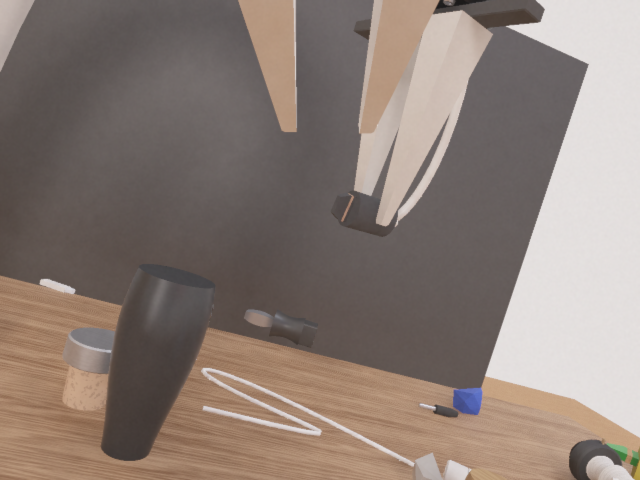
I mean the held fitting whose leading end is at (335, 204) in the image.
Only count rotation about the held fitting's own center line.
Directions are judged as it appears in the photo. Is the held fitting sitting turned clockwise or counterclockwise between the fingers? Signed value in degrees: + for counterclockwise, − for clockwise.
-9.7
